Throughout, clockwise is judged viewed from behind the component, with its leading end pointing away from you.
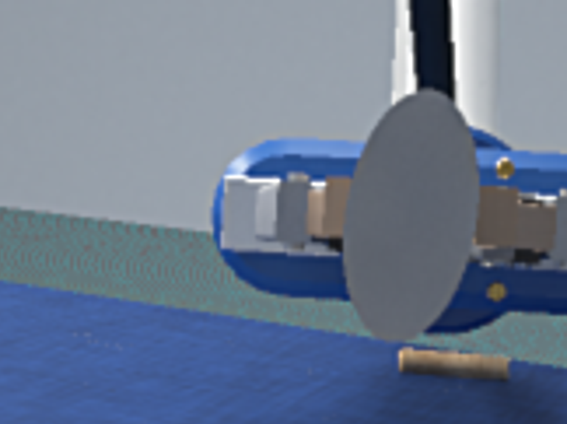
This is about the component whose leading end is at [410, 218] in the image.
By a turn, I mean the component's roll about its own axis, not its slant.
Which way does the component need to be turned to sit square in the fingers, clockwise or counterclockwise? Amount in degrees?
clockwise, 6°

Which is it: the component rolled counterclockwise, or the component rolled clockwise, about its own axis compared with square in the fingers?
counterclockwise
